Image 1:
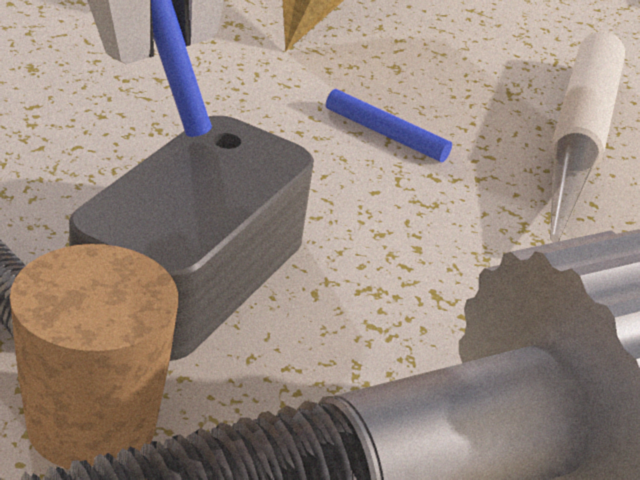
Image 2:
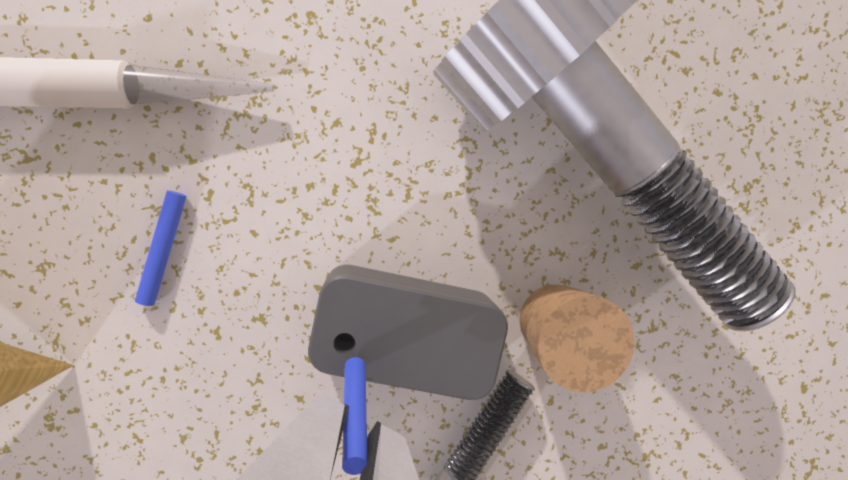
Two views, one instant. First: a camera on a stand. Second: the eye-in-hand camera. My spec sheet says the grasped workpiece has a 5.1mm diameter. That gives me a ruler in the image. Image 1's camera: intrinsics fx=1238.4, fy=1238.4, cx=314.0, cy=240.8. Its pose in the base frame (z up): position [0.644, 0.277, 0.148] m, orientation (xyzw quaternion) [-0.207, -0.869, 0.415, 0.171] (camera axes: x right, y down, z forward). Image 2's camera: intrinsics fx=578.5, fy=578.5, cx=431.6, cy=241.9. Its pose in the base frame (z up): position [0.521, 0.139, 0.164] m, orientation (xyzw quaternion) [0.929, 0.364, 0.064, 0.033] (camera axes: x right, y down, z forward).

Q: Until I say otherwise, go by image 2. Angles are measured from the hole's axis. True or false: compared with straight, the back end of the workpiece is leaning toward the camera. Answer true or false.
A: false

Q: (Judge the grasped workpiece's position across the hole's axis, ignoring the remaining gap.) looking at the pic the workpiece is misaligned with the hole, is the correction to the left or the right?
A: to the left

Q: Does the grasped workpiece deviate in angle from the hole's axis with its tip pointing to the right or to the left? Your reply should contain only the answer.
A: left

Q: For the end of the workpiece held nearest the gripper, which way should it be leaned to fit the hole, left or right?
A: left

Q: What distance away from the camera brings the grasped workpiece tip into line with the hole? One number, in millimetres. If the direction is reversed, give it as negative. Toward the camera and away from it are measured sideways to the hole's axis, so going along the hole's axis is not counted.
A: -4.5
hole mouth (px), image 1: (227, 140)
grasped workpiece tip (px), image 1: (198, 129)
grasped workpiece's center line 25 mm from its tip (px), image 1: (158, 8)
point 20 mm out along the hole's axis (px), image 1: (236, 48)
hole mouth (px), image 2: (344, 343)
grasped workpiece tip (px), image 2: (355, 365)
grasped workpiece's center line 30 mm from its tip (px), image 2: (354, 461)
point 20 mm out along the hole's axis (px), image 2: (339, 369)
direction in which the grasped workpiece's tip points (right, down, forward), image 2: [-0.11, -0.46, 0.88]
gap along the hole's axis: 2.5 mm
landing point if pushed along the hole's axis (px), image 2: (355, 362)
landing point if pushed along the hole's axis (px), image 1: (197, 141)
